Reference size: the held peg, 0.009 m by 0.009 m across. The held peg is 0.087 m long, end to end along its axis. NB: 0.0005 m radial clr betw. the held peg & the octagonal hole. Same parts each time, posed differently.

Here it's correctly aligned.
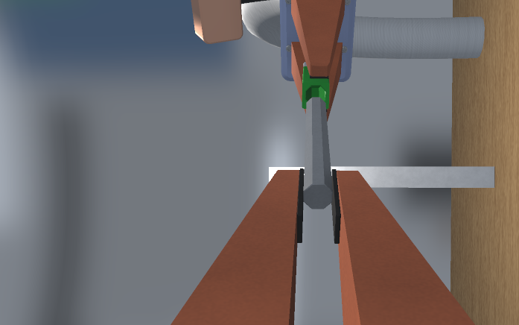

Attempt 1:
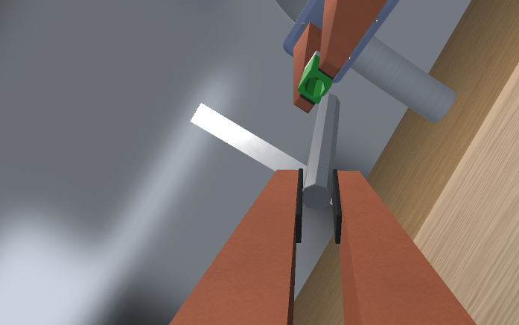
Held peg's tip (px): [329, 103]
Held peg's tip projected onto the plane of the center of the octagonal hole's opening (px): [332, 85]
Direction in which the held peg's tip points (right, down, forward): [0.08, -0.51, 0.86]
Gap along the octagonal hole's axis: 28.3 mm
